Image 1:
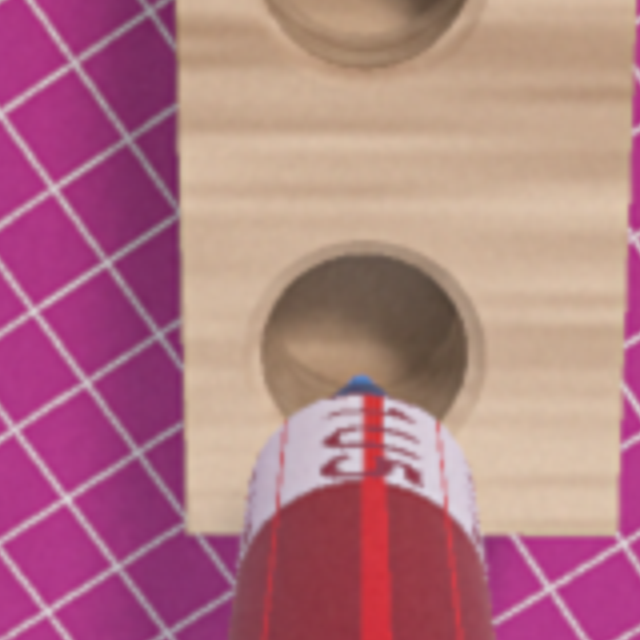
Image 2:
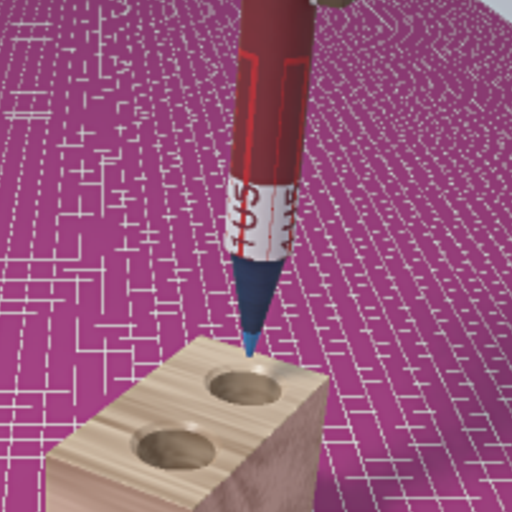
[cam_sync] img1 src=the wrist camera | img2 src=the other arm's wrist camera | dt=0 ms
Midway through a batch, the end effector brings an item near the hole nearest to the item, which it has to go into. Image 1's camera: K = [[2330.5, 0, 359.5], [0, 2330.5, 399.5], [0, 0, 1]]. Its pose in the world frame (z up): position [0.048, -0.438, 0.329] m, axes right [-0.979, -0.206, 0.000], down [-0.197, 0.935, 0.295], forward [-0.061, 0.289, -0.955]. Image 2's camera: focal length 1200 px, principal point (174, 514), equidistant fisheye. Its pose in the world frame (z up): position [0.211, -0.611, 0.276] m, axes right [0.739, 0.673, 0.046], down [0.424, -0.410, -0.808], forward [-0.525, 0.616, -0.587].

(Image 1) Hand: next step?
It's lined up and straight, so guide it straight in.
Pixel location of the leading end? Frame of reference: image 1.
(360, 384)
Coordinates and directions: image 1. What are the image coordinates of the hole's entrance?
(364, 359)
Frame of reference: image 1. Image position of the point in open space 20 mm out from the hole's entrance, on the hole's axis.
(364, 421)
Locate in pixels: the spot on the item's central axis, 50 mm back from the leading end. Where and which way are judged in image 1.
(361, 581)
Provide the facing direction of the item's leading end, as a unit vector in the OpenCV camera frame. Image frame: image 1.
[0.00, -0.30, 0.95]
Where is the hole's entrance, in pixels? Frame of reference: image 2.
(246, 383)
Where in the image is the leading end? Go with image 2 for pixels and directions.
(249, 355)
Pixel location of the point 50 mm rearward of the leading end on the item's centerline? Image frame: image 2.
(264, 186)
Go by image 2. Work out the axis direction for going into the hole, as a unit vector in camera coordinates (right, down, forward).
[-0.05, 0.81, 0.59]
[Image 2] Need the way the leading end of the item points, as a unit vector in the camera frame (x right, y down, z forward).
[-0.05, 0.81, 0.58]
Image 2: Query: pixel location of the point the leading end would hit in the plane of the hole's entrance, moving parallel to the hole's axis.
(246, 384)
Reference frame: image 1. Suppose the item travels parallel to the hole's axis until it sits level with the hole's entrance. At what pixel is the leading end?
(360, 357)
